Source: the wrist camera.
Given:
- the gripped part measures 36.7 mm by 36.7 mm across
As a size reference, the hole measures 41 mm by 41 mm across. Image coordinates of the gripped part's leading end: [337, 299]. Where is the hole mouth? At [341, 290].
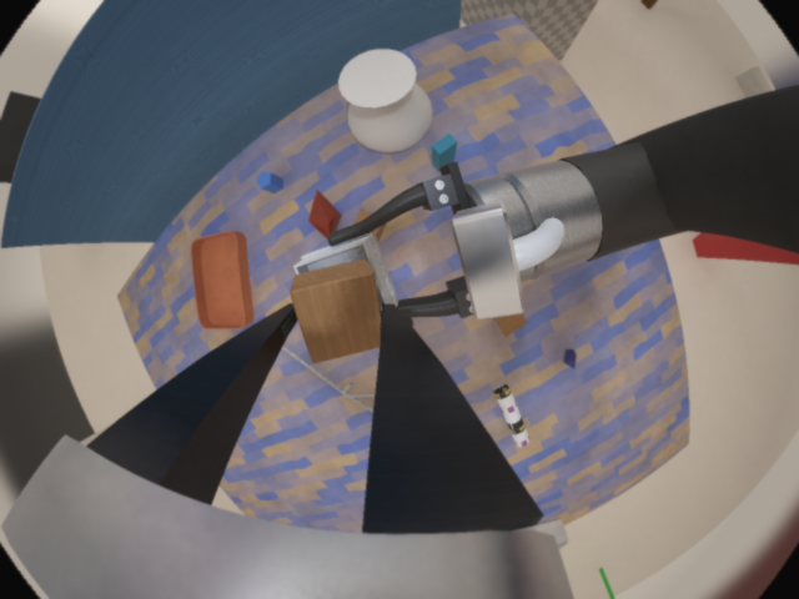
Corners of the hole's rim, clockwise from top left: [296, 267], [362, 244], [388, 313], [324, 330]
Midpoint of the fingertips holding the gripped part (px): [341, 308]
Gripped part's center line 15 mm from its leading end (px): [338, 309]
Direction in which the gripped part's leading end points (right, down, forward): [-0.26, -0.33, 0.91]
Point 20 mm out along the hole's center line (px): [331, 304]
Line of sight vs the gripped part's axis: 19°
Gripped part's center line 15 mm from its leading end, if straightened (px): [328, 310]
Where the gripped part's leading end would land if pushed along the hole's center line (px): [341, 293]
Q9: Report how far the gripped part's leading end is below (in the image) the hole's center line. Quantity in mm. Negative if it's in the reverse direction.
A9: 1.9
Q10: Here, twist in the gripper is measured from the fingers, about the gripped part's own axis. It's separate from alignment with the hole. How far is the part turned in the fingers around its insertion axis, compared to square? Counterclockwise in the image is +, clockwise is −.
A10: 9°
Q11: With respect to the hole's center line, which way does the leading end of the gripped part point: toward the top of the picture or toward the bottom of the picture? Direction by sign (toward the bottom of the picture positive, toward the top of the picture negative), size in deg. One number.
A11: 2
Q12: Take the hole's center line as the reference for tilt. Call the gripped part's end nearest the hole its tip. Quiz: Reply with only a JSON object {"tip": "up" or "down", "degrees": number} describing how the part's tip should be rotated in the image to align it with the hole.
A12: {"tip": "up", "degrees": 2}
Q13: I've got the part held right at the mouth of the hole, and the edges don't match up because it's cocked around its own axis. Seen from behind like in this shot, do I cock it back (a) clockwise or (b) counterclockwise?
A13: b
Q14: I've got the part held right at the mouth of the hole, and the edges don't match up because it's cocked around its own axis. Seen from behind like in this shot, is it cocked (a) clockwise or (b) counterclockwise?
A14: a
